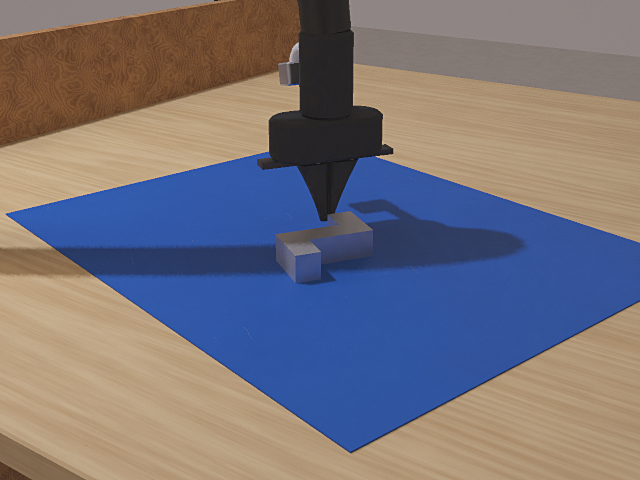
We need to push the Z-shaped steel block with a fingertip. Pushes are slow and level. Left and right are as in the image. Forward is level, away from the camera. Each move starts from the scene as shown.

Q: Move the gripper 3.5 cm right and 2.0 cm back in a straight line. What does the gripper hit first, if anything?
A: The Z-shaped steel block

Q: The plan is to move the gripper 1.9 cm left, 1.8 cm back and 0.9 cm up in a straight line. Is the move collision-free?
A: Yes.

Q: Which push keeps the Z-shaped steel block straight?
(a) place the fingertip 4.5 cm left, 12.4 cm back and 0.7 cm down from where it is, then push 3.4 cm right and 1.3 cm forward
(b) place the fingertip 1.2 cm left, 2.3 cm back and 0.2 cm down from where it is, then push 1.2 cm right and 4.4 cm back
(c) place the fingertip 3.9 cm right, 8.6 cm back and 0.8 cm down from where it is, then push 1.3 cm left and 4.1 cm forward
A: (b)

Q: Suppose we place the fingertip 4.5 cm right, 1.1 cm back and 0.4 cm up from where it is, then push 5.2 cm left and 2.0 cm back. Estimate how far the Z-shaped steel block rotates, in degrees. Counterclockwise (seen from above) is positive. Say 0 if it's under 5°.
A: 25

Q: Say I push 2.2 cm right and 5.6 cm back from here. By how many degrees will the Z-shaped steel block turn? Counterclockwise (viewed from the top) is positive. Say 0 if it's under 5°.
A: -25

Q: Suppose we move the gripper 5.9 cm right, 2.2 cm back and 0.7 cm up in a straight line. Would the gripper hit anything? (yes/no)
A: yes

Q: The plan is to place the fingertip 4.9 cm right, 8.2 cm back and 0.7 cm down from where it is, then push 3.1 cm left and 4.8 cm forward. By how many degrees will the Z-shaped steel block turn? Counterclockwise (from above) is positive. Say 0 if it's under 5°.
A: 37

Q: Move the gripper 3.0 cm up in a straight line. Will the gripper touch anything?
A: No.

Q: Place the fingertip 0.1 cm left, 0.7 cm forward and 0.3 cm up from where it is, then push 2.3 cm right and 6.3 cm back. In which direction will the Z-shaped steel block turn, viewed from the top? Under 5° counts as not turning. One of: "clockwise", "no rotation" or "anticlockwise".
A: clockwise

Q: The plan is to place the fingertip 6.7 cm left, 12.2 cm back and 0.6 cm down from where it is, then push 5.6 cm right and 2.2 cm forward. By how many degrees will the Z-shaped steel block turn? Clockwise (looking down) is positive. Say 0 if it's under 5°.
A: -17

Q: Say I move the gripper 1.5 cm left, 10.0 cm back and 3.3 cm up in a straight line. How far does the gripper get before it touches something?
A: About 1.8 cm

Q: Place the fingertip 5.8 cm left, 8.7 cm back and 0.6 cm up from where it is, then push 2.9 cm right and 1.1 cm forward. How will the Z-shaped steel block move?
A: It slides along with almost no turn.

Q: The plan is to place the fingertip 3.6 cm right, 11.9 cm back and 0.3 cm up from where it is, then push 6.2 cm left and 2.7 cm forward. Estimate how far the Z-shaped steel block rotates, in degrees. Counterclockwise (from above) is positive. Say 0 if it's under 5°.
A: -23

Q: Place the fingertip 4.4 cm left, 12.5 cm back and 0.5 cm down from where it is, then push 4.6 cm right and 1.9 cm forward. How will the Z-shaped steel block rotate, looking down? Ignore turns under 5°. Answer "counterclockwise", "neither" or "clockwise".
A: counterclockwise

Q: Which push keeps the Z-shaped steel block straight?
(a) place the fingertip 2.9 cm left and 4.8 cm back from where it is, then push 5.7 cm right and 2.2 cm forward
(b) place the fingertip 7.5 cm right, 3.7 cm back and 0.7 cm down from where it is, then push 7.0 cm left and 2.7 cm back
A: (b)
